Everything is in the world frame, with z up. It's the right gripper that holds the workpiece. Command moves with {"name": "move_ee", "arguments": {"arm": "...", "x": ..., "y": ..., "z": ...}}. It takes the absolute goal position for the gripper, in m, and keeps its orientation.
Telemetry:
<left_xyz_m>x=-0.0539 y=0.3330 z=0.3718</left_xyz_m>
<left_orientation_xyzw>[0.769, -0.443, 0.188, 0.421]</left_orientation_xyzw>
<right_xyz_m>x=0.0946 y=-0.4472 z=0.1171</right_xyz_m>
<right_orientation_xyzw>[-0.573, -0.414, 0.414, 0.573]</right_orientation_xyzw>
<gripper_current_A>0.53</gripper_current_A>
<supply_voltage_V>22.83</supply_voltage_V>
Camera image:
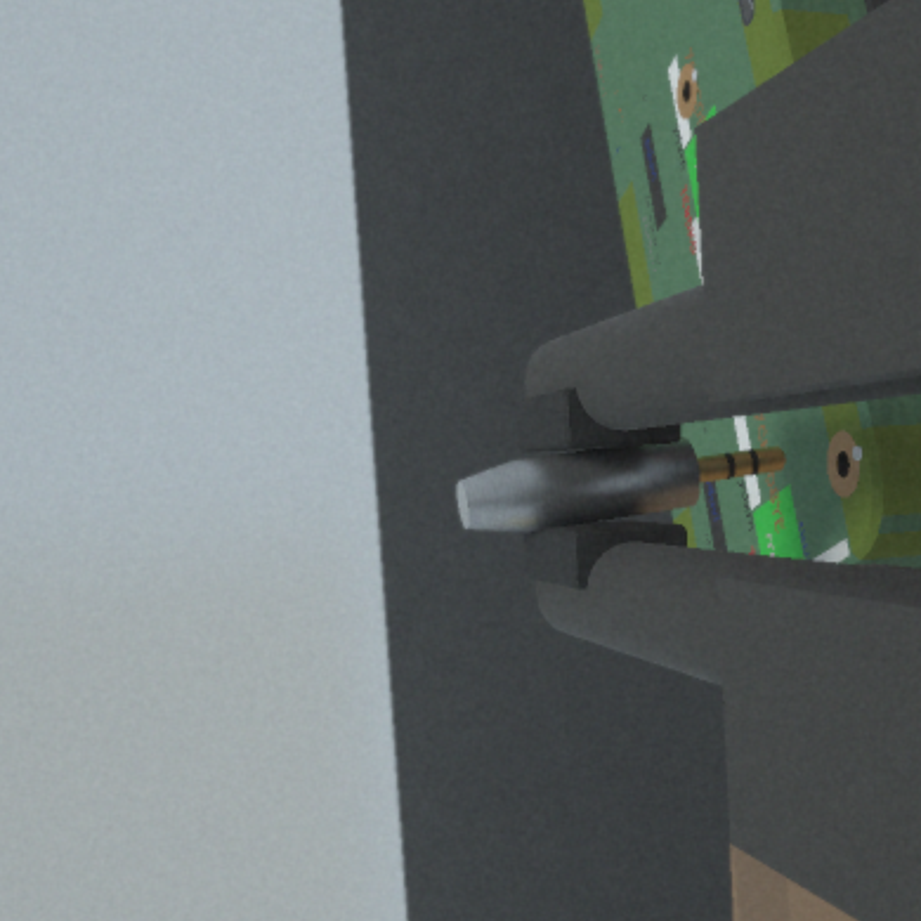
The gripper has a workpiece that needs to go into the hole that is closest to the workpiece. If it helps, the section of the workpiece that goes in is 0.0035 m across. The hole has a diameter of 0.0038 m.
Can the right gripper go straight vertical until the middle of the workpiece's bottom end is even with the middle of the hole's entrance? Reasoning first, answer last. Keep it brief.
Now at x=0.0946 y=-0.4472 z=0.1171
Move by x=0.0000 y=0.0000 z=-0.0104
x: 0.0946 + 0.0000 = 0.0946
y: -0.4472 + 0.0000 = -0.4472
z: 0.1171 - 0.0104 = 0.1067
Answer: {"name": "move_ee", "arguments": {"arm": "right", "x": 0.0946, "y": -0.4472, "z": 0.1067}}
